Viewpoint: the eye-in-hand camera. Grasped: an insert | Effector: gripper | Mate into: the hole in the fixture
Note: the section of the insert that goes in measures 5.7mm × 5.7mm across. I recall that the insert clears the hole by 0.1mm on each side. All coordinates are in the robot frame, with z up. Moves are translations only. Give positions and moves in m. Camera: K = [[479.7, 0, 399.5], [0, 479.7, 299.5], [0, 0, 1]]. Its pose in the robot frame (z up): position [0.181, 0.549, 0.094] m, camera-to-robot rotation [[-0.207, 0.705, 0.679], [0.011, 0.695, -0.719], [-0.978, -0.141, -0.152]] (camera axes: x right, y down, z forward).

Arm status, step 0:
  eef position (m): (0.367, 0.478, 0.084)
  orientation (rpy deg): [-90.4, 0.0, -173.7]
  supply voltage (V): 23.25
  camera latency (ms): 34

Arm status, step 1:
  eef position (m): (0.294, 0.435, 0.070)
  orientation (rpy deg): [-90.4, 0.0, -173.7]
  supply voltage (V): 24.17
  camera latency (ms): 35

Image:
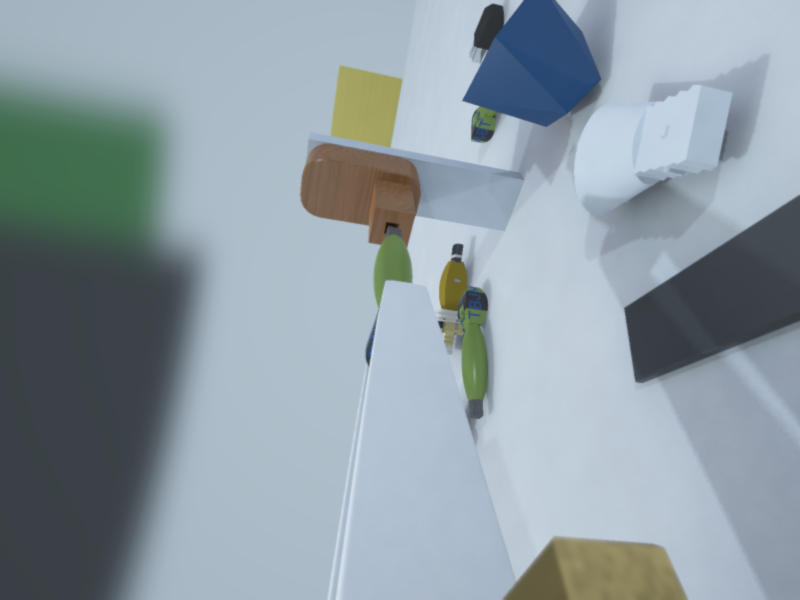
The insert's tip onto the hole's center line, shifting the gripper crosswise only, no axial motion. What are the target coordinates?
(0.296, 0.435, 0.070)
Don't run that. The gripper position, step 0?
(0.367, 0.478, 0.084)
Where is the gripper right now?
(0.294, 0.435, 0.070)
